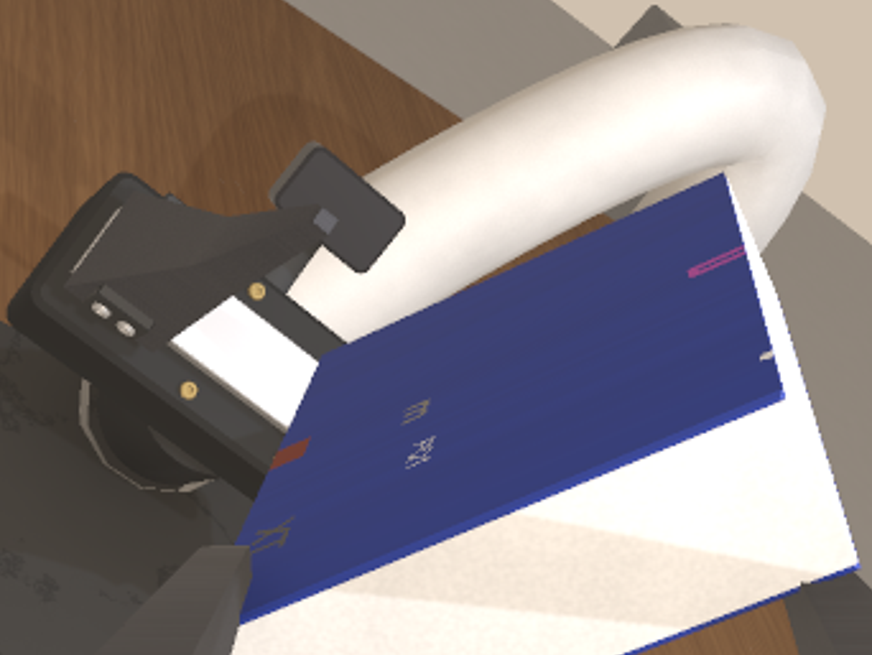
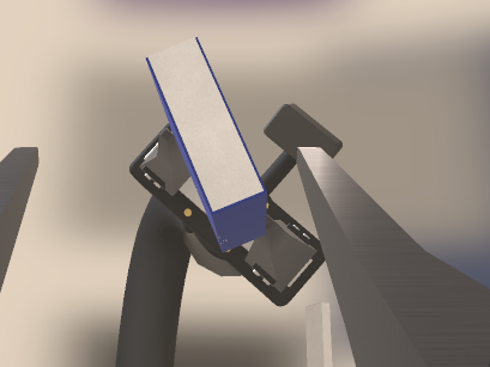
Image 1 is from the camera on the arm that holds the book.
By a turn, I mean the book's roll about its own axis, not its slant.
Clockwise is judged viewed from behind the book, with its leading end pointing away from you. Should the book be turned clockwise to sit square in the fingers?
yes
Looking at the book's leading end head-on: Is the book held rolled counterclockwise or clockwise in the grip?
clockwise
